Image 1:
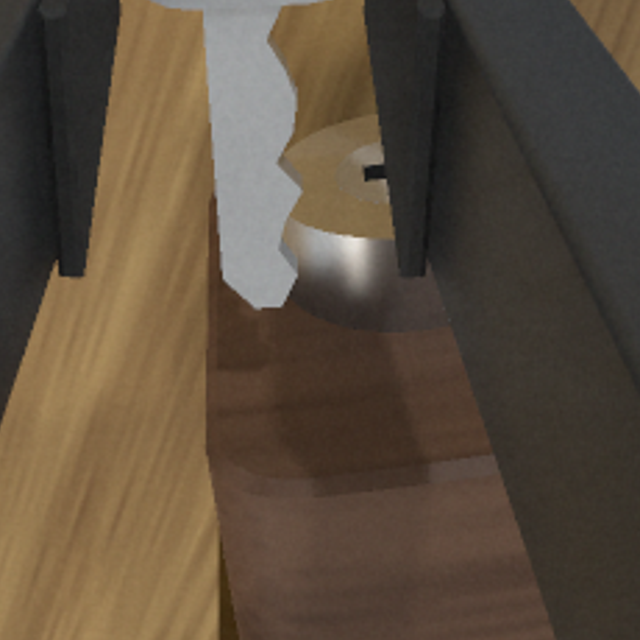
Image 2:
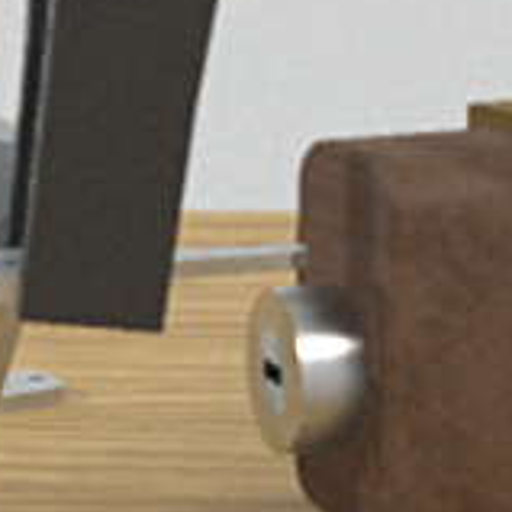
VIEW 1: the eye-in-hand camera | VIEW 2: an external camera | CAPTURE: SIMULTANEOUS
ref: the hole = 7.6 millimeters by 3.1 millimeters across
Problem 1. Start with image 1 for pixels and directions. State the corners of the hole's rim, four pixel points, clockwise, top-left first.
(362, 166), (439, 156), (444, 171), (365, 181)
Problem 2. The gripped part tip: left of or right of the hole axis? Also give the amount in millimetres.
Left, 13.2 mm
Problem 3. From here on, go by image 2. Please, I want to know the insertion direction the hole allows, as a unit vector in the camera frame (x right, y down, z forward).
[0.98, -0.11, 0.17]
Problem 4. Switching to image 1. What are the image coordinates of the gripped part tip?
(268, 299)
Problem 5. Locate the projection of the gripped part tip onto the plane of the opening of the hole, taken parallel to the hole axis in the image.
(268, 301)
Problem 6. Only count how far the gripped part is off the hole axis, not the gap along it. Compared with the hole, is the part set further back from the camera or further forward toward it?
Further forward
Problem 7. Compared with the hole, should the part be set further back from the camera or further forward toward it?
Further back
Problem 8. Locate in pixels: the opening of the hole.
(402, 169)
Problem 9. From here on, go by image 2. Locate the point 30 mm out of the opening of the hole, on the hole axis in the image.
(84, 390)
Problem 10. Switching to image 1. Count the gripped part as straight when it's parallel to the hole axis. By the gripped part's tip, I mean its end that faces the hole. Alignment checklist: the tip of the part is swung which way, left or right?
left
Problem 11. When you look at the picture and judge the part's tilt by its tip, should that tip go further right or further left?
The tip should go further right.
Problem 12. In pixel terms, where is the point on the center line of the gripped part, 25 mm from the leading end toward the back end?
(251, 23)
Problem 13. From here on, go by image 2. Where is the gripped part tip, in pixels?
(304, 255)
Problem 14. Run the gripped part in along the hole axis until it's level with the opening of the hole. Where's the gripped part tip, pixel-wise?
(306, 255)
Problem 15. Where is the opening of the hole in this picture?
(272, 372)
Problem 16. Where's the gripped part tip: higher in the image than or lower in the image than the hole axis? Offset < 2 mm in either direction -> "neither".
Higher
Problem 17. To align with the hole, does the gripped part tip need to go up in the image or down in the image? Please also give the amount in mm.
Down, 16.8 mm
